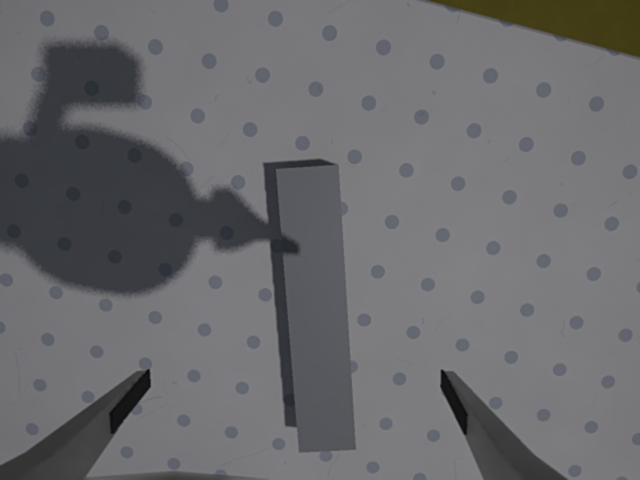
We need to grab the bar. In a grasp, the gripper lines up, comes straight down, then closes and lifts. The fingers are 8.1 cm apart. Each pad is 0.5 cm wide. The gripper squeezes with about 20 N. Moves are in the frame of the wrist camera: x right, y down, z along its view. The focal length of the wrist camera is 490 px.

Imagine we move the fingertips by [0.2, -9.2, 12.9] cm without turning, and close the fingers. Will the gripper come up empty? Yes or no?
Yes
